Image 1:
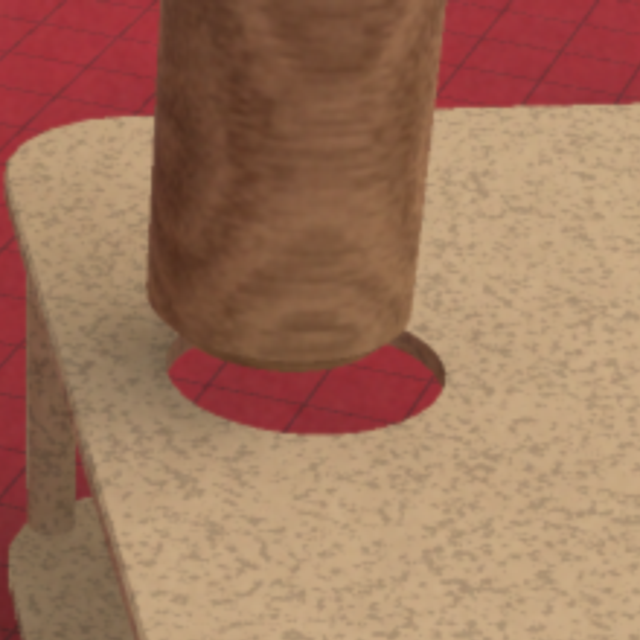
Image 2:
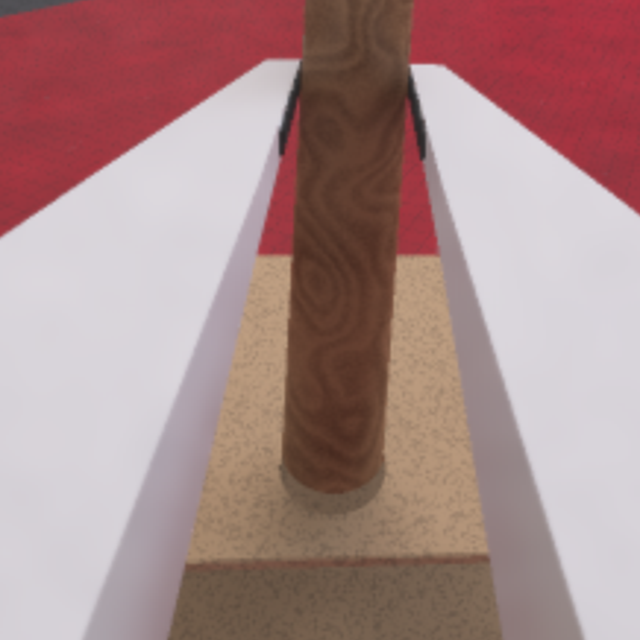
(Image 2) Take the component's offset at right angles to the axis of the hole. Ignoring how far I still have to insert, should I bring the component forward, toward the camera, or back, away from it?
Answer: I should bring it back.
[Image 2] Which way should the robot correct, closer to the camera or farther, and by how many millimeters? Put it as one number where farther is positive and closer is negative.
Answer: +3 mm
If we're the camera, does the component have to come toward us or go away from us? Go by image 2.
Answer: away from us
